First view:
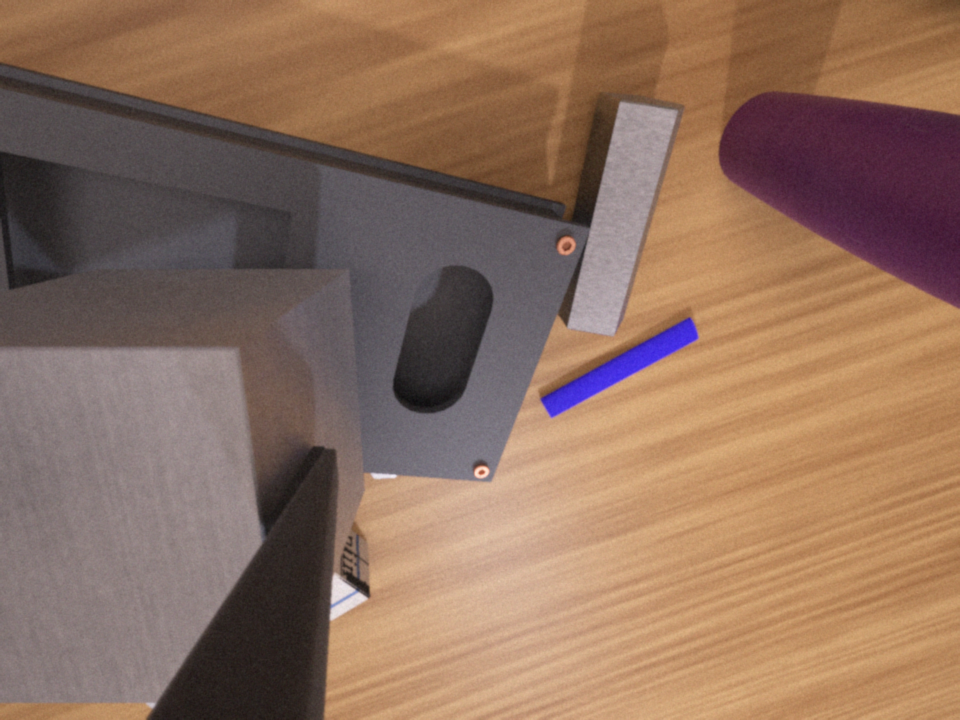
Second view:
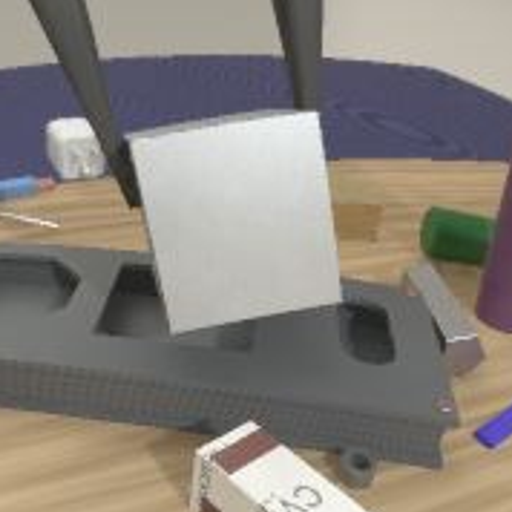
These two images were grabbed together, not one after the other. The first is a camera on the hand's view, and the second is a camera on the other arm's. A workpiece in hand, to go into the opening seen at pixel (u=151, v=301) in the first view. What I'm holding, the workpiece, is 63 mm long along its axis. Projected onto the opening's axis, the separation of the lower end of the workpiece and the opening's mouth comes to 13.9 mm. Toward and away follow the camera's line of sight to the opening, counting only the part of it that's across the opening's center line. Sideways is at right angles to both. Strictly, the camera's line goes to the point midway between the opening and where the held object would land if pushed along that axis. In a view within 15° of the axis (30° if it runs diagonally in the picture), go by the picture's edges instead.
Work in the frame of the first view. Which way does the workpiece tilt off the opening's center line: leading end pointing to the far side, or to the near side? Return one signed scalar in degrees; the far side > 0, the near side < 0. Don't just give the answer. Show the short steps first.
If it were straight, the workpiece would be seen about 36° from end-on
It's seen about 30° from end-on
Its tail end leans 36 - 30 = 6° to the near side, so its leading end points to the far side
So: 6

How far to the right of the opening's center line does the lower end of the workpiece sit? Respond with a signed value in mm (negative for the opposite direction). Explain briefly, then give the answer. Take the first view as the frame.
Leading end at [240, 386], opening at [151, 301]
Gap along the axis ≈ 13.9 mm
Pushed straight in, it lands at [248, 356]
Its miss has a component of 110.3 px right
Scale that way ≈ 4.37 px/mm
Offset = 110.3 / 4.37 = 25.2 mm
So: 25.2

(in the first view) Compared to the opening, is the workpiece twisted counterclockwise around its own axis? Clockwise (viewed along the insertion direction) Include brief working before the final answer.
Across its leading end, its midline runs from [224, 268] to [254, 489]
Matched to the opening, that would run from [257, 272] to [225, 486]
So it's rolled about 15° counterclockwise
So: Yes

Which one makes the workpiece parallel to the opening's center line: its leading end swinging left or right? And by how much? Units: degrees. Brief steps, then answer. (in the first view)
Leading end at [240, 386]
50 mm back along its center line: [115, 495]
If it were straight, that would be at [196, 551]
The difference has a component of 98.0 px left
At about 6.62 px/mm, that's 98.0 / 6.62 = 14.8 mm
Its tail end leans asin(14.8 / 50) = 17° that way, so its leading end points right
So: 17 degrees left

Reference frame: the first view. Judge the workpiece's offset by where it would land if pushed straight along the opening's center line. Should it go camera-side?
Yes.

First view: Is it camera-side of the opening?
No.

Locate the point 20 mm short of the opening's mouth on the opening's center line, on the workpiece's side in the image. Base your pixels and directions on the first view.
[125, 342]

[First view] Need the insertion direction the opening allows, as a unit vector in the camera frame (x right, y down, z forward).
[-0.20, -0.53, 0.83]

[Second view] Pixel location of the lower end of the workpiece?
[241, 293]

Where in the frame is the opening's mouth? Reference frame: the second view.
[181, 302]

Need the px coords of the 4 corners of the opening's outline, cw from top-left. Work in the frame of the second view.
[123, 262], [257, 277], [251, 353], [91, 333]

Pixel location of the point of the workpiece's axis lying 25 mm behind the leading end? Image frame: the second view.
[229, 227]

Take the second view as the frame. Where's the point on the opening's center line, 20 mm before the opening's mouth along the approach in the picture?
[183, 257]

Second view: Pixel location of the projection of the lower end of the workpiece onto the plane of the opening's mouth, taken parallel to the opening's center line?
[237, 325]

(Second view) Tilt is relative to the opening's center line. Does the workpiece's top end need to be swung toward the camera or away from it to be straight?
The top end needs to be swung toward the camera.

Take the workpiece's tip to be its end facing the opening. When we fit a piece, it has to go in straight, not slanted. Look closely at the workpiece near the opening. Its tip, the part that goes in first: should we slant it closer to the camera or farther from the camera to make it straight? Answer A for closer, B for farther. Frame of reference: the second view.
B
